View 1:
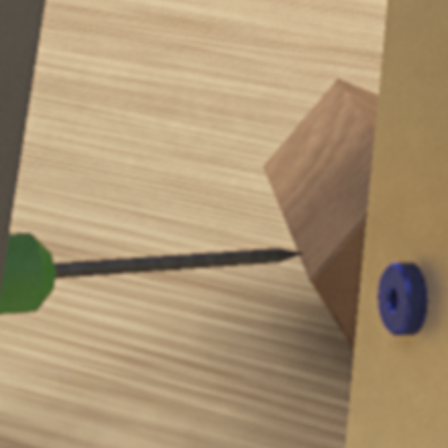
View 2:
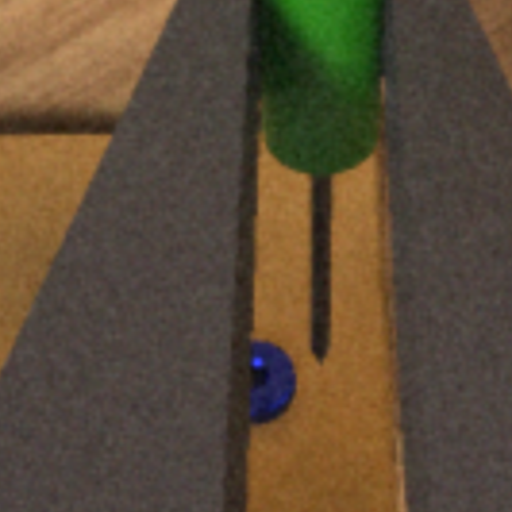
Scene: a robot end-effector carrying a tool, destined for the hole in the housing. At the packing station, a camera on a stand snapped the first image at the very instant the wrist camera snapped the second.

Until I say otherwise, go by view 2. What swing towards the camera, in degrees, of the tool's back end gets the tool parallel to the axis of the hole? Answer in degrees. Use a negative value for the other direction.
2
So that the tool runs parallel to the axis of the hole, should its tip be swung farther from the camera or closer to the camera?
Farther
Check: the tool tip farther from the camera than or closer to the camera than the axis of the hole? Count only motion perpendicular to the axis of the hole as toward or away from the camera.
Closer
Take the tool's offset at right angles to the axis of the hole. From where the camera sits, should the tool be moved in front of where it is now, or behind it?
behind
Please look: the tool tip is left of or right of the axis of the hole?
Right
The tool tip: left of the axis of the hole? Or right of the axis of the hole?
Right
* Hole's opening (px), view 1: (391, 299)
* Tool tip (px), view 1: (301, 253)
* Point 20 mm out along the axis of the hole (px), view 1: (228, 305)
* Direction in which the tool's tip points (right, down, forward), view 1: [0.92, -0.10, 0.38]
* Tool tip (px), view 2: (320, 363)
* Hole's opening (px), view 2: (253, 374)
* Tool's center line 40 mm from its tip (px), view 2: (321, 52)
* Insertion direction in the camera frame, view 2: [0.01, 0.70, 0.72]
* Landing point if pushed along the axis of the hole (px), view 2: (320, 408)
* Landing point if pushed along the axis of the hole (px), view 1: (369, 251)
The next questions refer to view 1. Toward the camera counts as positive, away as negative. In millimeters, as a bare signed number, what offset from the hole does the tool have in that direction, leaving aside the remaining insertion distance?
-5.4
